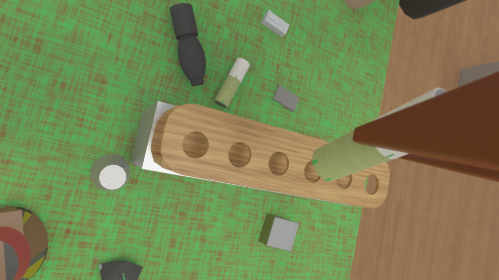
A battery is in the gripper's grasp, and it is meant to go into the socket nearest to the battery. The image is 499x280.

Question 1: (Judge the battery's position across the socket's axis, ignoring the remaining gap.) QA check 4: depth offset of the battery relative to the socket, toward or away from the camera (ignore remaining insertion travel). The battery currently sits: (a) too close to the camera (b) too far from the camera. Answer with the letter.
b
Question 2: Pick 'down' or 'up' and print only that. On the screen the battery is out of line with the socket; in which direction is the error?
down
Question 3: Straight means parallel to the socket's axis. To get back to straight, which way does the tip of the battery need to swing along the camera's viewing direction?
Away from the camera
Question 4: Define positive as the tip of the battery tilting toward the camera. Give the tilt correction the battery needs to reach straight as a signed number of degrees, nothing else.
-3
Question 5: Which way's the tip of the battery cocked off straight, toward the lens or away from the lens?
Toward
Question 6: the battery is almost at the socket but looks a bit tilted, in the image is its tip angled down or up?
its tip is angled down.
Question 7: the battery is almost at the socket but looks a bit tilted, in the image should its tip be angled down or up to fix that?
its tip should be angled up.
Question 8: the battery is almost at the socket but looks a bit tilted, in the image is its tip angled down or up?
its tip is angled down.
